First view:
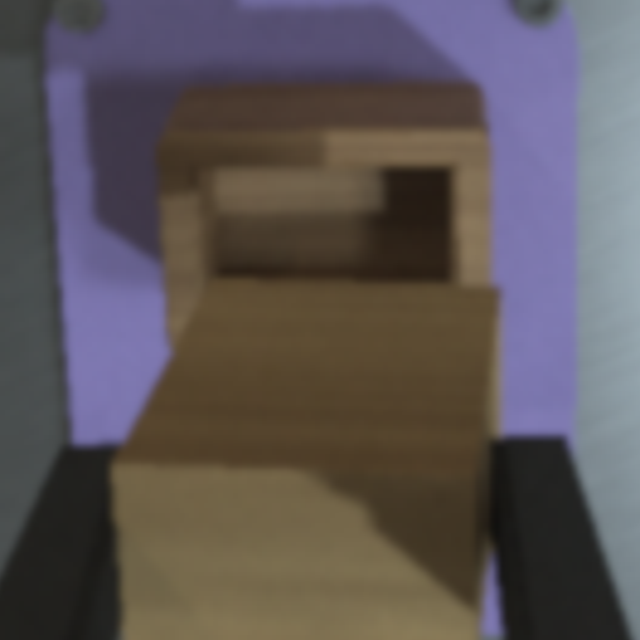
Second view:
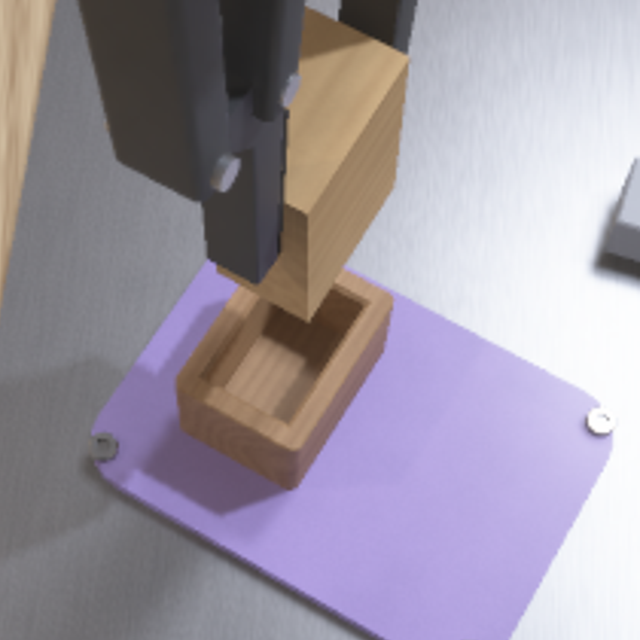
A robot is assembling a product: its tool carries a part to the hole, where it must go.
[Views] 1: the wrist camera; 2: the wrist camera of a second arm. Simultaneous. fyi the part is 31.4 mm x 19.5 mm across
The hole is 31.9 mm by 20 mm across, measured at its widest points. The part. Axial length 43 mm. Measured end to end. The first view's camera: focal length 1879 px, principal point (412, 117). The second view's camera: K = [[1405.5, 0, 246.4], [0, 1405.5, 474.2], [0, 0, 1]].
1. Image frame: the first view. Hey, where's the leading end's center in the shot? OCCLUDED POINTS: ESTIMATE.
(357, 366)
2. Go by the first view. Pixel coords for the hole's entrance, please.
(325, 245)
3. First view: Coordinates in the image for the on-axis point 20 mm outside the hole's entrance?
(316, 305)
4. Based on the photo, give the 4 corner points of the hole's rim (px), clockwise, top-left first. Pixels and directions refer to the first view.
(196, 172), (450, 168), (452, 317), (204, 321)
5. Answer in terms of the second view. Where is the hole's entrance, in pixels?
(285, 339)
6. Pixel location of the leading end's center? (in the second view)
(306, 229)
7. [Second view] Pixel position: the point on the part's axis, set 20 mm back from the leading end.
(305, 177)
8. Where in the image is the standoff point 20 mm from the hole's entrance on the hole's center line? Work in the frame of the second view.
(287, 293)
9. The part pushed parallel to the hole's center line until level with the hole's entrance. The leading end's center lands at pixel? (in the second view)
(300, 320)
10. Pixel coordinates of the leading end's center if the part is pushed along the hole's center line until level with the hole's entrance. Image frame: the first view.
(368, 248)
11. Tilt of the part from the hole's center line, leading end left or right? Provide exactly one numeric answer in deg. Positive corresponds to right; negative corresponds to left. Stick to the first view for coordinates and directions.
5
